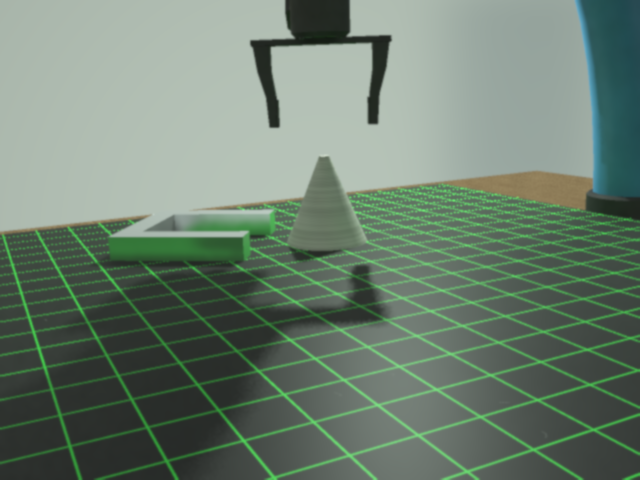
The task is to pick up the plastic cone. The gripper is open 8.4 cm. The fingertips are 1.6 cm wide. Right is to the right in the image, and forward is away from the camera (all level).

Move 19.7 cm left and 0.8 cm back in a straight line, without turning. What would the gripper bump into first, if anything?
Nothing
